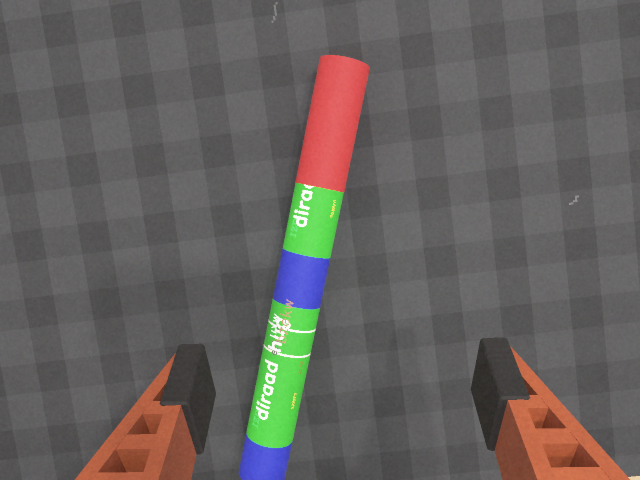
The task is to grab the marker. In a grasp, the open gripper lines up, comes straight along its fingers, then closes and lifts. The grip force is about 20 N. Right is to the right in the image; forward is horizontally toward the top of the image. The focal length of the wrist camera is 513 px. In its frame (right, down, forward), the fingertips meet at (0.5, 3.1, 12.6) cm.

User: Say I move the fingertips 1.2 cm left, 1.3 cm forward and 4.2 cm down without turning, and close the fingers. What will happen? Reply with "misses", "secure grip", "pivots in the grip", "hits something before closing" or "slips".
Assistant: secure grip

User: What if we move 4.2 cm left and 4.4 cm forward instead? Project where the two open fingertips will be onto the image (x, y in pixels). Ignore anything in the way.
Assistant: (37, 190) and (303, 182)
